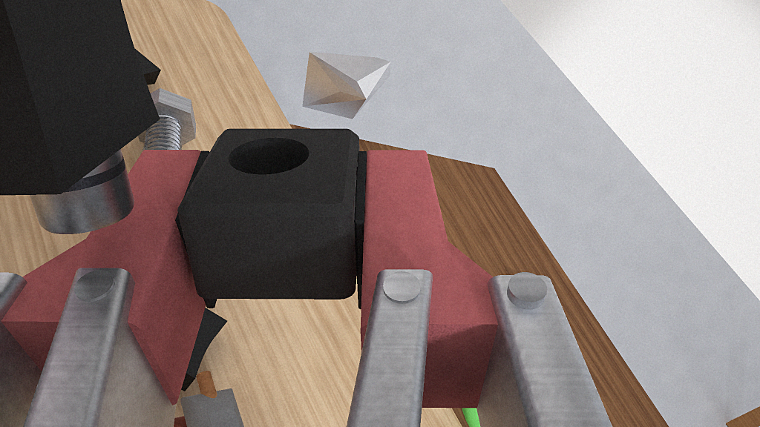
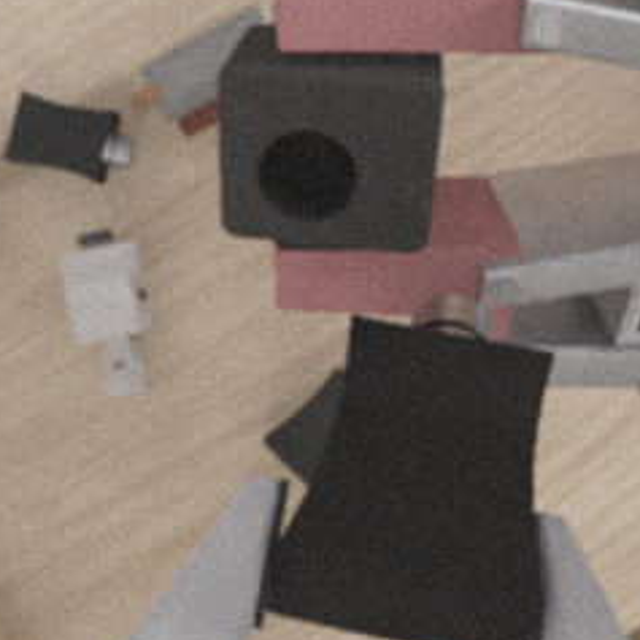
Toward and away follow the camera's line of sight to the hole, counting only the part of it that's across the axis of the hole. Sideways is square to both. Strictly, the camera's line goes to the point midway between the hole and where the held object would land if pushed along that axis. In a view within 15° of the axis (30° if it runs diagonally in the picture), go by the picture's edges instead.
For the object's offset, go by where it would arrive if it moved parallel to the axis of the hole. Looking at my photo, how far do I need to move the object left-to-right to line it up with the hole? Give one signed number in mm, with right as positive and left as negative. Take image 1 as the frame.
+25.1 mm
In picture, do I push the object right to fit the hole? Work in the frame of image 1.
Yes
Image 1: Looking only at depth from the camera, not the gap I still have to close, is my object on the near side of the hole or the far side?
It's on the near side.
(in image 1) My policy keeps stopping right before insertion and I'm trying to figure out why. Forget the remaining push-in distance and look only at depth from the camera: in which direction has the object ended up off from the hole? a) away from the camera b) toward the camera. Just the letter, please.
b
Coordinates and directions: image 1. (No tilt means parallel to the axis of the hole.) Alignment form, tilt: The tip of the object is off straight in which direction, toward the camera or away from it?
The tip is off straight by 7° toward the camera.
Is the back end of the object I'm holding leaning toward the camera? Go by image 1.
No.
